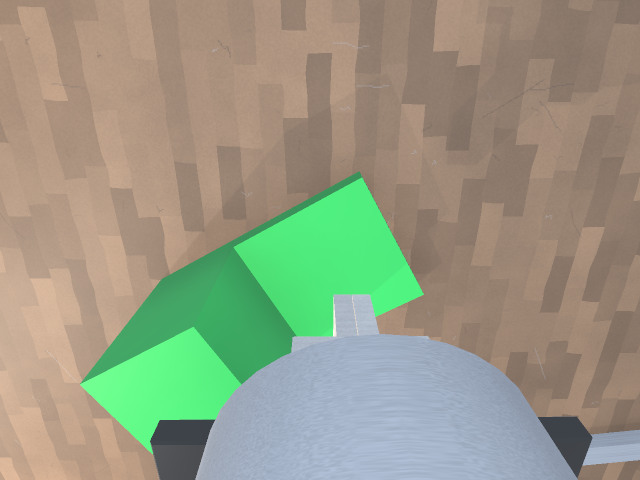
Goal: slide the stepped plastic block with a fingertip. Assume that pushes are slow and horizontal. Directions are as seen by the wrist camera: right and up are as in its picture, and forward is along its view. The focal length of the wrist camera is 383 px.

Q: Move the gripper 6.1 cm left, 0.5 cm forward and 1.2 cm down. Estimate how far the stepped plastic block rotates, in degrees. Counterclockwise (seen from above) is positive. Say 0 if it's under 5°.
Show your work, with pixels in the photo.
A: The push goes from (350, 318) to (164, 353).
In the photo, it goes mostly left.
The center of mass is at (242, 335). Projected to the push's height, it's at (231, 375).
The push's line passes above the center of mass.
Pushing left, above the center of mass, turns it counterclockwise.
Answer: 28

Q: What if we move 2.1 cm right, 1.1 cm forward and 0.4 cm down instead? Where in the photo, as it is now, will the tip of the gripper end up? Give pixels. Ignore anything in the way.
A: (407, 324)

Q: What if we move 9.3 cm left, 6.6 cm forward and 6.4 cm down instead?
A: (150, 420)

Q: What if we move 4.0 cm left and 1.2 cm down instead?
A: (227, 356)
